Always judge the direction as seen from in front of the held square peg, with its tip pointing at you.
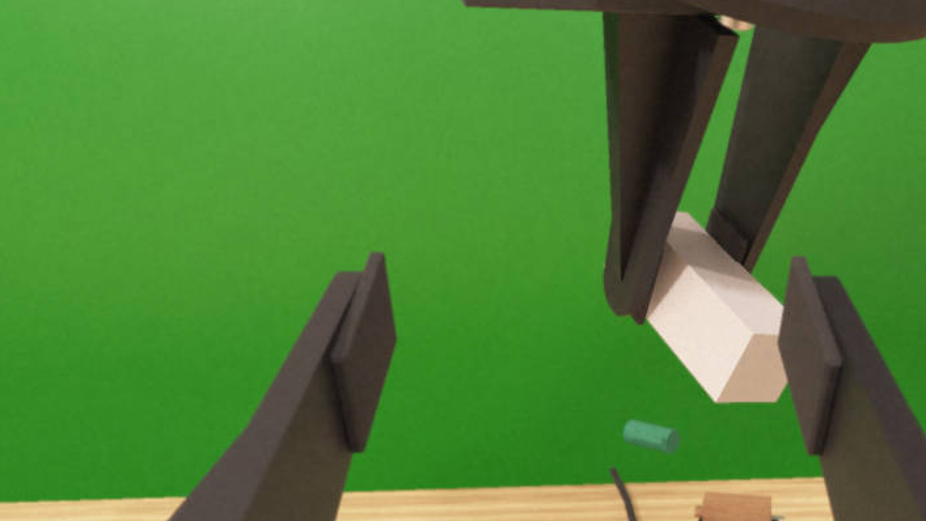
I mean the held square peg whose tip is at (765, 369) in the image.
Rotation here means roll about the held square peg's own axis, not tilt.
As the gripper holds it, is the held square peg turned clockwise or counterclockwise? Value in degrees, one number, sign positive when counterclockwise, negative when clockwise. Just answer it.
-13.3

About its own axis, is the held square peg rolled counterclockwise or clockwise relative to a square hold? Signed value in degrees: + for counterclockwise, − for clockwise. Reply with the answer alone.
-13.3
